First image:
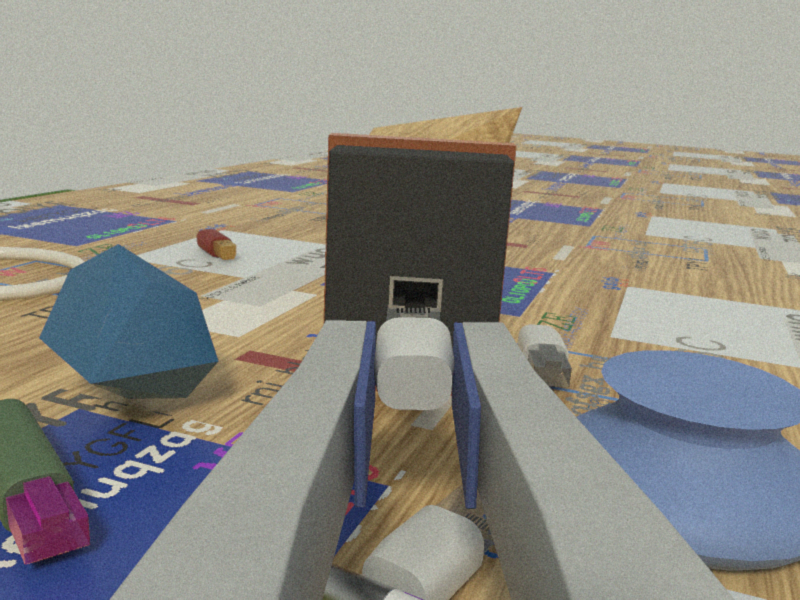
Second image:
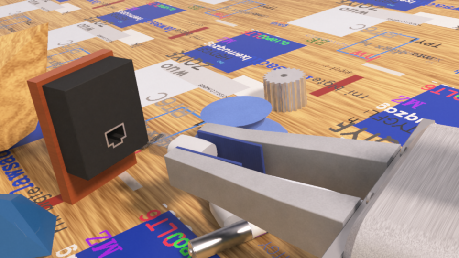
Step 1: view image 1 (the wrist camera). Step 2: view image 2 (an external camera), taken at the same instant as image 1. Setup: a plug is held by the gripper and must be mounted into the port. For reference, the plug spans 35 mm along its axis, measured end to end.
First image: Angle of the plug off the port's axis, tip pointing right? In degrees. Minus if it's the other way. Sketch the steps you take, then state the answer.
Tip at (413, 321)
30 mm back along its center line: (414, 371)
If it were straight, that would be at (410, 370)
The difference has a component of 3.8 px right
At about 5.3 px/mm, that's 3.8 / 5.3 = 0.7 mm
Its rear end leans asin(0.7 / 30) = 1° that way, so its tip points left
So: -1

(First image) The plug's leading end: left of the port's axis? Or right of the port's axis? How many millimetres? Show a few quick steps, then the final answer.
Tip at (413, 321), port at (415, 294)
Gap along the axis ≈ 32.2 mm
Pushed straight in, it lands at (414, 284)
Its miss has a component of 1.1 px left
Scale that way ≈ 3.72 px/mm
Offset = 1.1 / 3.72 = 0.3 mm
So: Left, 0.3 mm

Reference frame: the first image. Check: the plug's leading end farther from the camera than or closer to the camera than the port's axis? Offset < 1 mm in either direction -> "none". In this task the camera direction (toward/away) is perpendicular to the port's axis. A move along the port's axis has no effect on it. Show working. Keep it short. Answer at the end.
The first image: tip at (413, 321), port at (415, 294)
The second image: tip at (155, 142), port at (115, 134)
Let g be the gap along the axis, d the offset away from the first image's camera, and s the offset to the right in the first image
s ≈ -0.3 mm
In the first image it looks 6.2 mm out along the axis: 0.28 g + 0.96 d = 6.2
In the second image it looks 20.7 mm out along the axis: 0.69 g + 0.46 d + 0.57 s = 20.7
Solving: g = 32.2 mm, d = -2.9 mm
So: Closer

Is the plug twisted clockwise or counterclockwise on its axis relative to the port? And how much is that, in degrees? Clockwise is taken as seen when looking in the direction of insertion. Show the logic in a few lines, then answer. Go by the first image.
Across its tip, its midline runs from (387, 321) to (438, 321)
Matched to the port, that would run from (387, 320) to (438, 322)
So it's rolled about 2° counterclockwise
So: Counterclockwise, 2°
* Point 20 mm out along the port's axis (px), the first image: (414, 316)
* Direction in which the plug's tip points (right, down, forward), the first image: [0.01, -0.29, 0.96]
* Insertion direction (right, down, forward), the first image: [0.04, -0.28, 0.96]
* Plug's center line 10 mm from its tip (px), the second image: (169, 146)
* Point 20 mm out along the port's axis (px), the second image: (140, 142)
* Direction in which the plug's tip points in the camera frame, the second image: [-0.81, -0.18, 0.56]
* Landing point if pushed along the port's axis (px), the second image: (114, 130)
